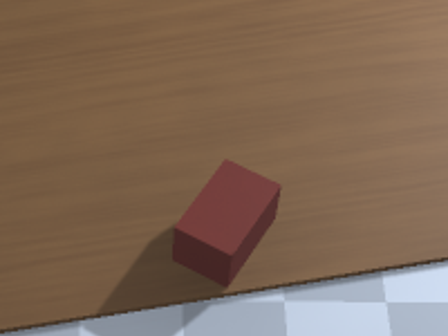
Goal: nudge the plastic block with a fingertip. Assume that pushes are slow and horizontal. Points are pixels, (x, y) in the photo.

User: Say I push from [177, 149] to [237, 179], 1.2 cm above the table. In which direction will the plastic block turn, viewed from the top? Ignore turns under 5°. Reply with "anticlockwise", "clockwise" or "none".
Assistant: clockwise
